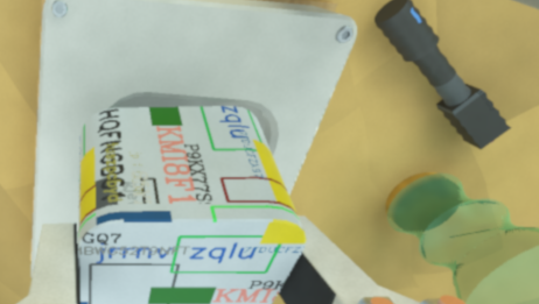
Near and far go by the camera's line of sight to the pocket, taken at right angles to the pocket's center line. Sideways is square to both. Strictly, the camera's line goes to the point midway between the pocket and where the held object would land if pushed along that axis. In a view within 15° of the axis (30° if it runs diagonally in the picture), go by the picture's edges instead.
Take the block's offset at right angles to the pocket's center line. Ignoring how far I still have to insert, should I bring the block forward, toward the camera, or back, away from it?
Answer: I should bring it back.

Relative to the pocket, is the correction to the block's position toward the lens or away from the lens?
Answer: Away from the lens

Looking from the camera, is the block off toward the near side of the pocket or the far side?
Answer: Near side

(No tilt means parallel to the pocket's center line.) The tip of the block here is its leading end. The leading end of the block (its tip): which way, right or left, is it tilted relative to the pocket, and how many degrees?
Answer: Right, 8°

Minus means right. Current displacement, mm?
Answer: 4.6 mm

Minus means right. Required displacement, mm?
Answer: -4.6 mm

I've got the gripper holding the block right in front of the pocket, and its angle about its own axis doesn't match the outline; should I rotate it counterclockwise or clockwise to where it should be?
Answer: Rotate it 6° clockwise.

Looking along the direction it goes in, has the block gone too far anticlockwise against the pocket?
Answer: Yes

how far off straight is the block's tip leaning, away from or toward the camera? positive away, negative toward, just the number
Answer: -12°

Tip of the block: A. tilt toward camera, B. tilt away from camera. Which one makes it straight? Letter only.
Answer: B

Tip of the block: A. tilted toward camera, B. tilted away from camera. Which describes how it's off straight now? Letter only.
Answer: A
